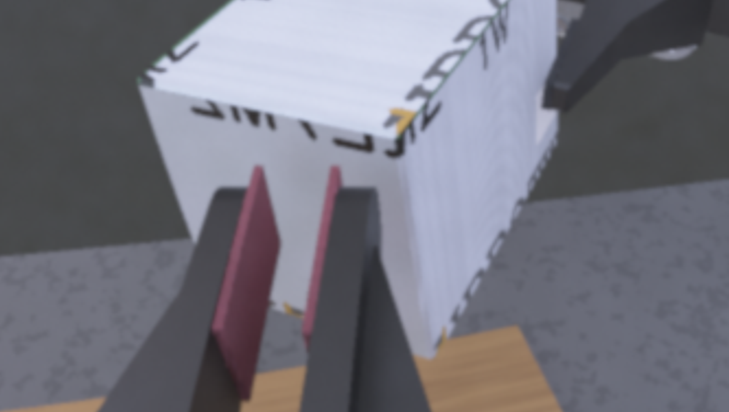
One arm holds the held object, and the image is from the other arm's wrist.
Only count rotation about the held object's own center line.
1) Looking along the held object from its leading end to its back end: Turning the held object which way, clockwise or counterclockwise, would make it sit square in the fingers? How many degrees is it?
clockwise, 7.4°
